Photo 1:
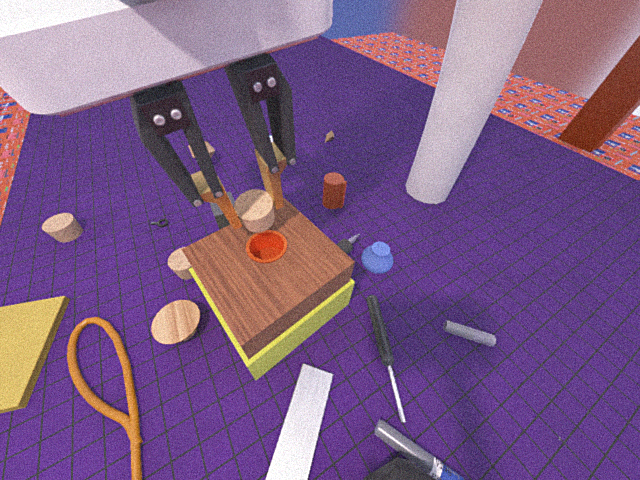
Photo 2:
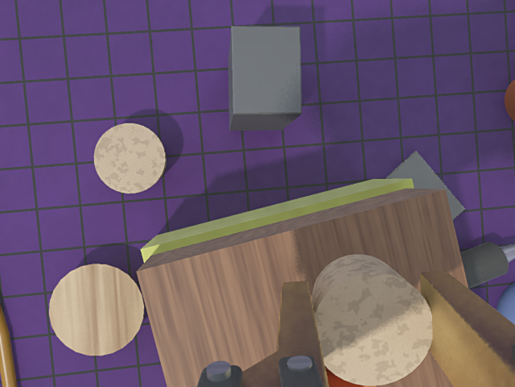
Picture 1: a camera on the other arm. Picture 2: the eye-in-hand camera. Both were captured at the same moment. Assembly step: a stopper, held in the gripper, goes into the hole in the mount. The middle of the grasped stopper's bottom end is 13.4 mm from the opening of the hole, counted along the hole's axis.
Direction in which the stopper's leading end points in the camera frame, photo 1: [0.02, 0.51, 0.86]
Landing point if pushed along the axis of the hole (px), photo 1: (260, 228)
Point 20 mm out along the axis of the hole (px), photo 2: (358, 373)
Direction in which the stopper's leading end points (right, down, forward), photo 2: [0.03, -0.17, 0.99]
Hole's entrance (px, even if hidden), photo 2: (341, 349)
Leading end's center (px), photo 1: (259, 219)
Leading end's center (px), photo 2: (356, 297)

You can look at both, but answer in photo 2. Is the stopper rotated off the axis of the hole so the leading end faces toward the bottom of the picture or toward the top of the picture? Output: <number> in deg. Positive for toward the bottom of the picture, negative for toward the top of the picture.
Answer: -8

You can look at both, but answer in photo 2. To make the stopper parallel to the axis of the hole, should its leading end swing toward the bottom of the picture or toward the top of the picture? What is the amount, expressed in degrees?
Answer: 8 degrees down
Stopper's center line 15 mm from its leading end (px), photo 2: (366, 317)

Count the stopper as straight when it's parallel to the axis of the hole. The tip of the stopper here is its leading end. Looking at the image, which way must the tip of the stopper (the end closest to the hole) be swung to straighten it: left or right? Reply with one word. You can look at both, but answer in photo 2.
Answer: left

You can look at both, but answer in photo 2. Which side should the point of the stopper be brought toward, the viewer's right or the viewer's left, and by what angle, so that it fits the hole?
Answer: The viewer's left, 7°
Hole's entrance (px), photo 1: (266, 245)
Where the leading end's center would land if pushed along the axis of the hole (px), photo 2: (345, 287)
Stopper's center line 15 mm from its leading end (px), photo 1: (255, 209)

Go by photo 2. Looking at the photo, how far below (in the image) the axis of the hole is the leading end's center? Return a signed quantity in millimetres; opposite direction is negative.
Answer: -22.1

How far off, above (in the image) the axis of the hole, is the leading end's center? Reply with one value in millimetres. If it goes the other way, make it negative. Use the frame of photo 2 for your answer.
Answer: 22.1
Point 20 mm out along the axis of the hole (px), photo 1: (264, 231)

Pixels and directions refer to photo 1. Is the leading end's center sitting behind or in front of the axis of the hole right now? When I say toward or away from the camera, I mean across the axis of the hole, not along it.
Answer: Behind
